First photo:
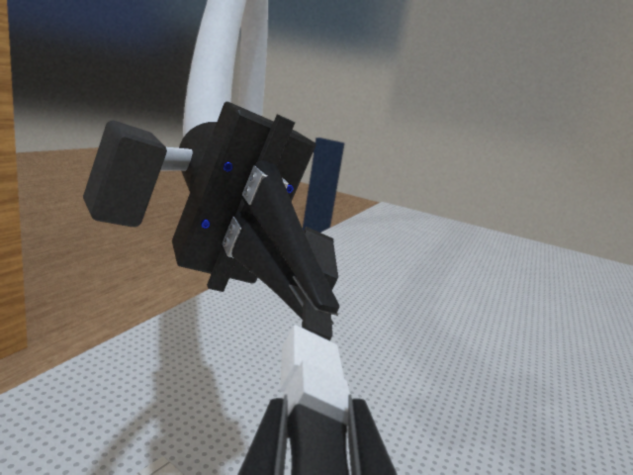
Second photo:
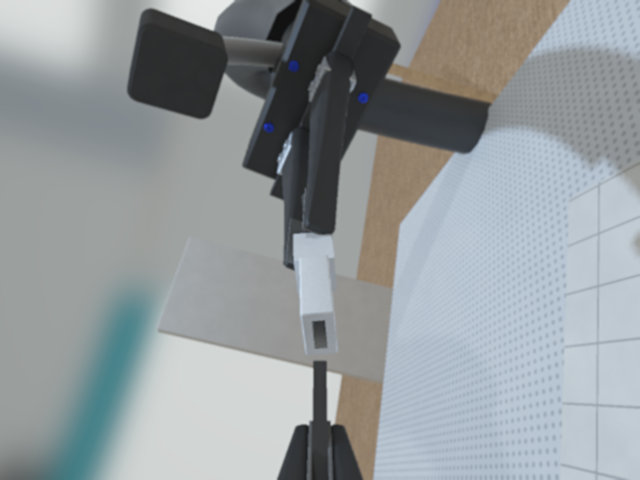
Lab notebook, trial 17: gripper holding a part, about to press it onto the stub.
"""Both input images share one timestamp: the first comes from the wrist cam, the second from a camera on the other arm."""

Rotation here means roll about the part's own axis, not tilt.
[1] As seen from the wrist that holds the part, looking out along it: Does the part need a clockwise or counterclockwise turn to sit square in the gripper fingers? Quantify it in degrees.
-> counterclockwise, 28 degrees
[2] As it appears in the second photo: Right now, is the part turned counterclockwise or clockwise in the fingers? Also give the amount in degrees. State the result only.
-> counterclockwise, 28 degrees
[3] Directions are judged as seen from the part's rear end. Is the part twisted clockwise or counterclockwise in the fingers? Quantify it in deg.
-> clockwise, 28 degrees
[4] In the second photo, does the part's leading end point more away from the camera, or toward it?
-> toward
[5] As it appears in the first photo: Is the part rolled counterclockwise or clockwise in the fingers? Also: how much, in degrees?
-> clockwise, 28 degrees
